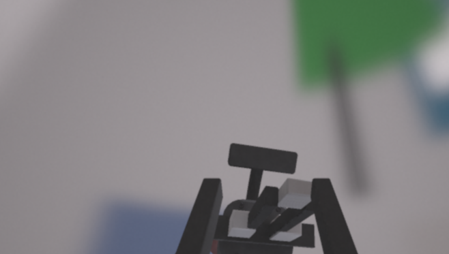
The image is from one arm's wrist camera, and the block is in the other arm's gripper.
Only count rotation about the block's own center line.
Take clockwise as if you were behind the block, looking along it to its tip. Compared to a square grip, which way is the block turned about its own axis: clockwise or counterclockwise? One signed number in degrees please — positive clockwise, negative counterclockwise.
0
